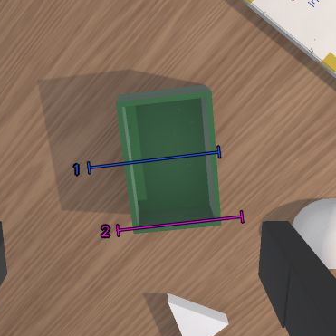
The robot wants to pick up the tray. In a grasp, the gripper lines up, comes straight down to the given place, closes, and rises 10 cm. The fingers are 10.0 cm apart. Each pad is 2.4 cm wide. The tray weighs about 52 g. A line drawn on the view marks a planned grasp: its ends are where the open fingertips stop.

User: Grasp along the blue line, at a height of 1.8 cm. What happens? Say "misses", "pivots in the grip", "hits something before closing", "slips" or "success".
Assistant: success
